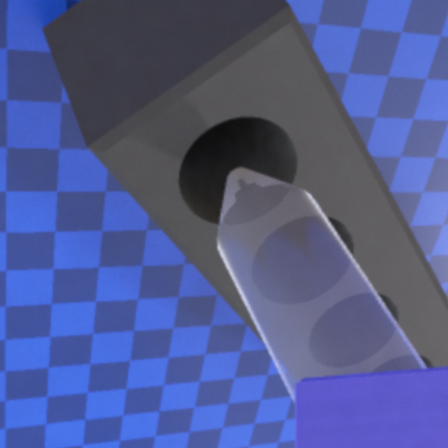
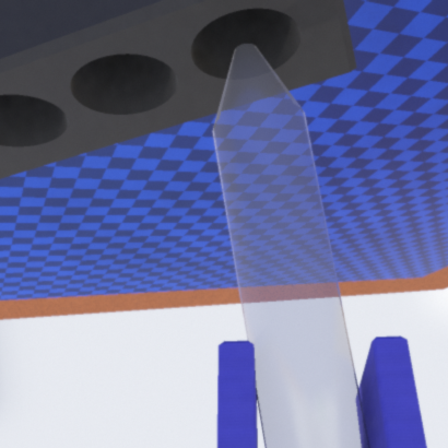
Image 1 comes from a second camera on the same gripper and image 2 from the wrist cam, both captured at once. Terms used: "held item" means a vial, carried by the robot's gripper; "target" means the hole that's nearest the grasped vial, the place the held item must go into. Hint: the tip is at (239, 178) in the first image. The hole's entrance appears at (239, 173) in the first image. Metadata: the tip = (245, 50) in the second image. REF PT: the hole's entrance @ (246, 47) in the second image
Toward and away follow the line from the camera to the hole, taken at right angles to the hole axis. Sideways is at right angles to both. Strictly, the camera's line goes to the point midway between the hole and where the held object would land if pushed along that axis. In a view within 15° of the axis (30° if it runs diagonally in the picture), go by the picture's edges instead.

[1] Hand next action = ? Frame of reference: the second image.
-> It's lined up and straight, so slide it straight in.
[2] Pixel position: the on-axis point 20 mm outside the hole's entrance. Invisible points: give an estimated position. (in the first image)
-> (277, 239)
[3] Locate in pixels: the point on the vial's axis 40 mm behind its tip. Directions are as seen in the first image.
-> (325, 326)
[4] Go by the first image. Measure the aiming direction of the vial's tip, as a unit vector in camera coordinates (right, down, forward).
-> [-0.38, -0.66, 0.65]
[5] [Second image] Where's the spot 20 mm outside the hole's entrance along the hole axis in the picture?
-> (263, 141)
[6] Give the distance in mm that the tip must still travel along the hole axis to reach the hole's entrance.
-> 1 mm
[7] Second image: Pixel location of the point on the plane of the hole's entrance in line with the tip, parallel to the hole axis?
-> (244, 45)
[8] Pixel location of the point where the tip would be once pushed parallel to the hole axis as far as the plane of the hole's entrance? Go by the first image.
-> (237, 175)
